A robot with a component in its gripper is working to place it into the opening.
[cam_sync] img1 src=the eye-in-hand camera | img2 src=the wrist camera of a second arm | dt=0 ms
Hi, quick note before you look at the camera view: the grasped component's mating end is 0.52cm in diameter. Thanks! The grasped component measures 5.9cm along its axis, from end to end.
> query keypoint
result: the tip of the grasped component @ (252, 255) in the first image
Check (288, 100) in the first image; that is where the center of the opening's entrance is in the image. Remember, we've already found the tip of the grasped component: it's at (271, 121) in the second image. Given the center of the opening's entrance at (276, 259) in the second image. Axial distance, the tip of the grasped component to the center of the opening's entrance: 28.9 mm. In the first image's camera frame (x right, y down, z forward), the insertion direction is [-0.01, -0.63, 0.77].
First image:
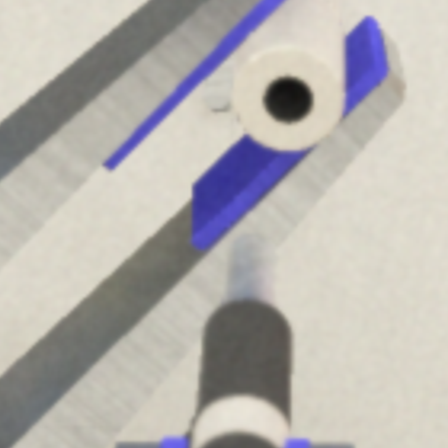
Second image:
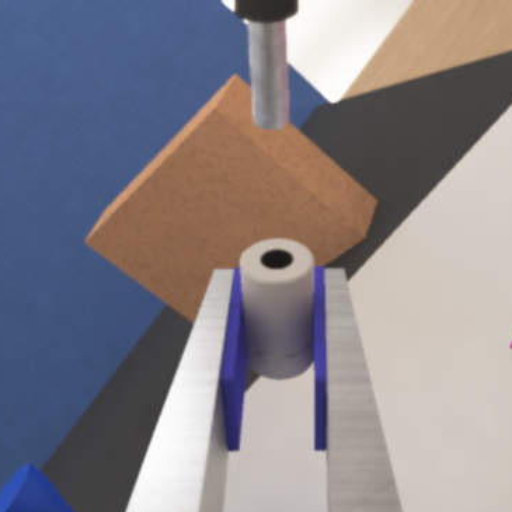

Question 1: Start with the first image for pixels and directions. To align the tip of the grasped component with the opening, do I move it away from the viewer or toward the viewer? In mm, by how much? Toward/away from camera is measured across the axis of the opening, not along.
3.9 mm toward
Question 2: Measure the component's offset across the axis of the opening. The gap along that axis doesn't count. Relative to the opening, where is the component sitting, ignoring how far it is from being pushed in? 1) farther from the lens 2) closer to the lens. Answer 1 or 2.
1
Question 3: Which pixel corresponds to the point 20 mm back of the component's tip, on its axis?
(246, 359)
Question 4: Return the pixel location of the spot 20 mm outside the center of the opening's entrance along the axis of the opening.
(286, 181)
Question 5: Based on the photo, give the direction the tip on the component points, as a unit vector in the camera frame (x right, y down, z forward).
[-0.01, -0.63, 0.77]
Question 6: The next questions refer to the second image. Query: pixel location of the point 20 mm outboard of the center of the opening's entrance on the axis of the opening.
(272, 157)
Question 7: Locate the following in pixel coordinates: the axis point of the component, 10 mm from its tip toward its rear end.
(268, 54)
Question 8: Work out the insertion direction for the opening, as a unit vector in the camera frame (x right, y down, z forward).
[0.00, 0.73, 0.68]
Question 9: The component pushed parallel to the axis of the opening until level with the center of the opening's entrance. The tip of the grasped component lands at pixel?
(277, 277)
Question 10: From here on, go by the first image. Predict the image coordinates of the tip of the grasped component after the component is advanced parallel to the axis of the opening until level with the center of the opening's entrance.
(259, 130)
